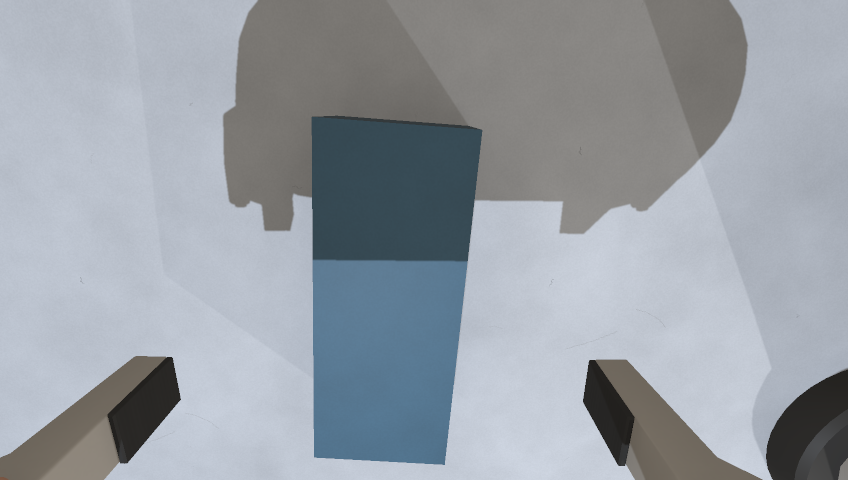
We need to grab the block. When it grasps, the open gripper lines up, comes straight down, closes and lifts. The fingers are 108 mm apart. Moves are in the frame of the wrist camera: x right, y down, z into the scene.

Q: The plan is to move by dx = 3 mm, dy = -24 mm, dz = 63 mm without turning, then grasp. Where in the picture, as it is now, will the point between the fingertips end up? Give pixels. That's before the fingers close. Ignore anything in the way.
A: (404, 271)

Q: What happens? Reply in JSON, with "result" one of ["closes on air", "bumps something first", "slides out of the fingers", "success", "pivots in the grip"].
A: {"result": "success"}

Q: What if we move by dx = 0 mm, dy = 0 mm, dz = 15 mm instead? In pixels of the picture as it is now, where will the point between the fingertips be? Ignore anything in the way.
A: (387, 362)

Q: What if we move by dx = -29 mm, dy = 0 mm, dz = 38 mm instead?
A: (312, 343)

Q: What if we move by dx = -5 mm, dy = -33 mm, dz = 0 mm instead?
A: (365, 255)

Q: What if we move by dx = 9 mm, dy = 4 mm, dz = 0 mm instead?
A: (416, 392)
